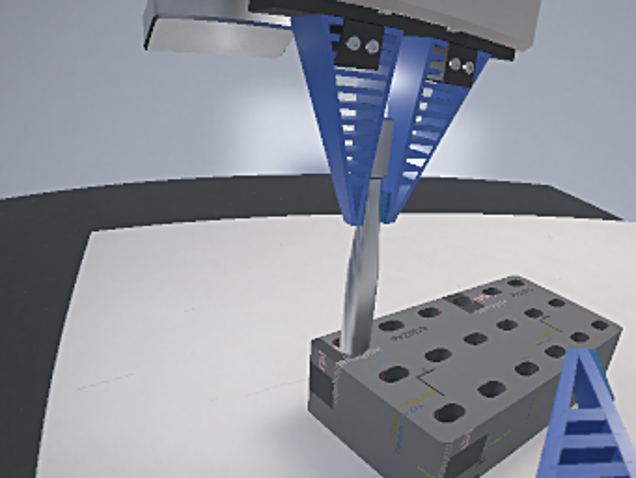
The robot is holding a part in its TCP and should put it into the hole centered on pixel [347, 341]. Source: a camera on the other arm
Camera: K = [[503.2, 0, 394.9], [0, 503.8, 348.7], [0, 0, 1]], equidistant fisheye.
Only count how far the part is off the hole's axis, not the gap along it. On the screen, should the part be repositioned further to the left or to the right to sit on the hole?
It should be repositioned further to the left.
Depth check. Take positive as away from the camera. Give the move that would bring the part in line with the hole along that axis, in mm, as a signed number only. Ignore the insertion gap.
+28.5
